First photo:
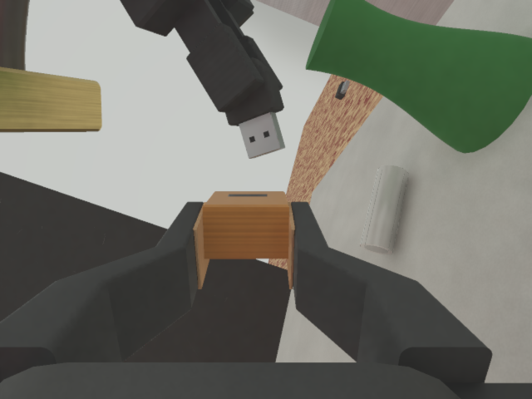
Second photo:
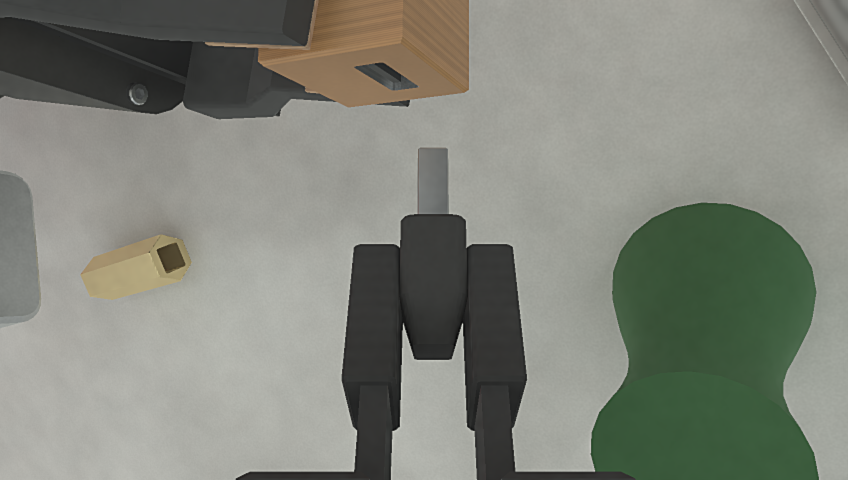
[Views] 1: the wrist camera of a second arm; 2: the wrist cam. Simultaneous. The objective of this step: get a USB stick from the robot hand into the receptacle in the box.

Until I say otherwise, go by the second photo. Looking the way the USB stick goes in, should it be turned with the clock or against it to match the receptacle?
Against it
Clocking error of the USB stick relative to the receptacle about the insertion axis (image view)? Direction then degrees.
CW 24 deg
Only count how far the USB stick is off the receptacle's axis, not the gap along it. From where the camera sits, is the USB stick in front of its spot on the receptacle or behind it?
behind
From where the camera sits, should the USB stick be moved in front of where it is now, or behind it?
in front
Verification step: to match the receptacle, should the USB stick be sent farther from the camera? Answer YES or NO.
NO
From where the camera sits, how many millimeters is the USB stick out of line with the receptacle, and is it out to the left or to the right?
7.0 mm, to the right
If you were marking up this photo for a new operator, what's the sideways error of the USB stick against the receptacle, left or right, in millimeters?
Right, 7.0 mm
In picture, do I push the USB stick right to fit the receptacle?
No
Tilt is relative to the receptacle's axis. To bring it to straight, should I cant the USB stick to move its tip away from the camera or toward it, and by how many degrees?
Tip toward the camera, 18°
